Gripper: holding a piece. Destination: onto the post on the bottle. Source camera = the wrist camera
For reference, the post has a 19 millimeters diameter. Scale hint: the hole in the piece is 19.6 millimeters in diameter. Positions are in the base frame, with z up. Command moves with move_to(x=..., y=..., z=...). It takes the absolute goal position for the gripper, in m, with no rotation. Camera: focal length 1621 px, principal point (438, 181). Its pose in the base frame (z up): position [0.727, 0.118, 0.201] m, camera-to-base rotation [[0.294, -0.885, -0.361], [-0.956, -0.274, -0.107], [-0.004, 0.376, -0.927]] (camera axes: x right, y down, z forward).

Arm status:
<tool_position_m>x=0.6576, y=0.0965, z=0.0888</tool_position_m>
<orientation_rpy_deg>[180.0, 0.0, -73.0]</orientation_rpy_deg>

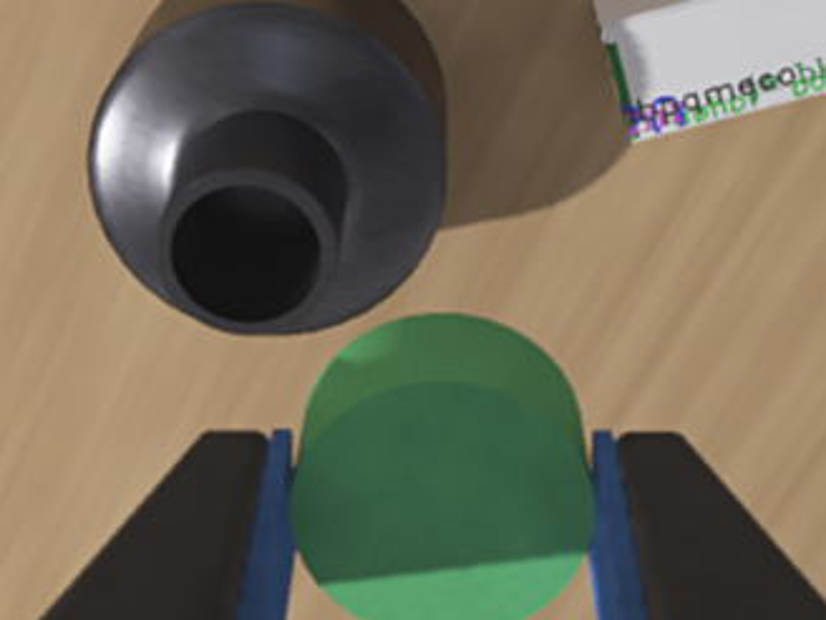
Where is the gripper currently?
x=0.6576, y=0.0965, z=0.0888

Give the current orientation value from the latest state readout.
[180.0, 0.0, -73.0]

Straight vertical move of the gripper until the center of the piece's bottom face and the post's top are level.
move_to(x=0.6576, y=0.0965, z=0.0568)
